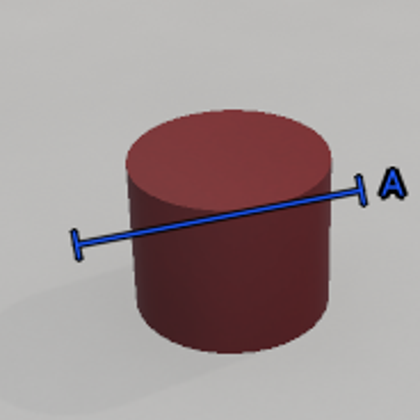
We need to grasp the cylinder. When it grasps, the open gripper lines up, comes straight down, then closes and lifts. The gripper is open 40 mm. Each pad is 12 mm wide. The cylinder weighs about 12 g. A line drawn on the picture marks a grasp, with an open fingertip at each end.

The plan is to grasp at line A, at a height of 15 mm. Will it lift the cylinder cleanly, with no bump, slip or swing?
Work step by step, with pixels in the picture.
Open fingertips: (76, 244) and (361, 190)
Way in: clear.
The fingers overlap it by 7 mm from their tips.
Width at the pads: 26 mm
Once gripped, the pads press on it head-on.
Weight: about 12 g
Center of mass: (230, 227), 3 mm horizontally from the middle of where it's gripped
The pads can hold that.
Answer: Yes.
